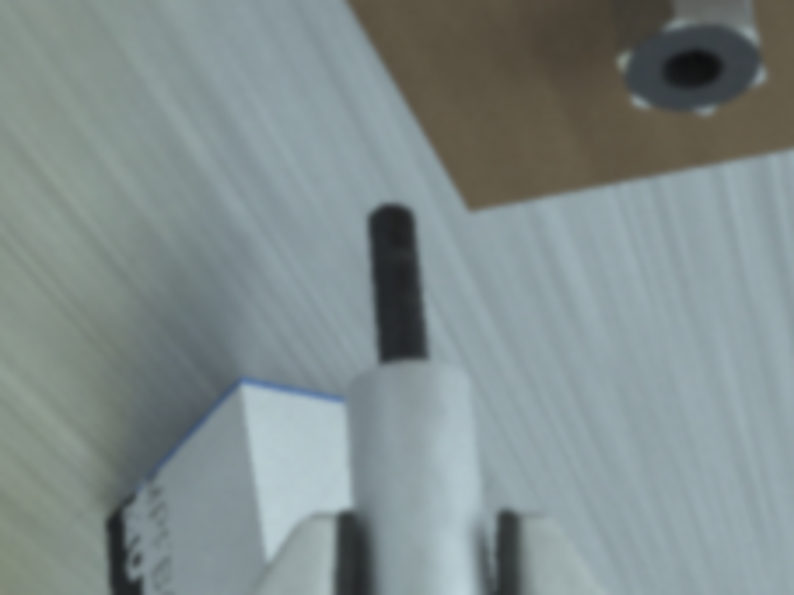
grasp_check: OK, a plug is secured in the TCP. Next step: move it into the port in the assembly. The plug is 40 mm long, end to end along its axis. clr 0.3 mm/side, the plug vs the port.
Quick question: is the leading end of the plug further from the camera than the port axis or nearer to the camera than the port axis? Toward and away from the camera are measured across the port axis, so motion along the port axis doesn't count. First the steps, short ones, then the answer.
Leading end at [390, 211], port at [692, 69]
Gap along the axis ≈ 2.1 mm
Pushed straight in, it lands at [390, 187]
Its miss has a component of 101.6 px further from the camera
Scale that way ≈ 8.64 px/mm
Offset = 101.6 / 8.64 = 11.8 mm
Final answer: Further

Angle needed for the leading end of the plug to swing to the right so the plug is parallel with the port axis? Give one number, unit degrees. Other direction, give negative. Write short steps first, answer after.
Leading end at [390, 211]
20 mm back along its center line: [414, 477]
If it were straight, that would be at [384, 477]
The difference has a component of 29.1 px to the right
At about 15.76 px/mm, that's 29.1 / 15.76 = 1.8 mm
Its tail end leans asin(1.8 / 20) = 5° that way, so its leading end points to the left
Final answer: 5

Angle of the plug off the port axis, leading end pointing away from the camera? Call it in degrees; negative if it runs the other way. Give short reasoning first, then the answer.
Leading end at [390, 211]
20 mm back along its center line: [414, 477]
If it were straight, that would be at [384, 477]
The difference has a component of 2.6 px further from the camera
At about 6.86 px/mm, that's 2.6 / 6.86 = 0.4 mm
Its tail end leans asin(0.4 / 20) = 1° that way, so its leading end points nearer to the camera
Final answer: -1

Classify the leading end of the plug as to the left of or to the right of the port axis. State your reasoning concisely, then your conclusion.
Leading end at [390, 211], port at [692, 69]
Gap along the axis ≈ 2.1 mm
Pushed straight in, it lands at [390, 187]
Its miss has a component of 307.4 px to the left
Scale that way ≈ 14.38 px/mm
Offset = 307.4 / 14.38 = 21.4 mm
Final answer: Left

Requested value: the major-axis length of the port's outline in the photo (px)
63 px

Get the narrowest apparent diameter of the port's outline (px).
39 px

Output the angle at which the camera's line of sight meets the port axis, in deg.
51°

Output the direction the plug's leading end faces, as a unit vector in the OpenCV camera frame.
[-0.09, -0.75, 0.65]

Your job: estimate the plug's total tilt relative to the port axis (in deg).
5°
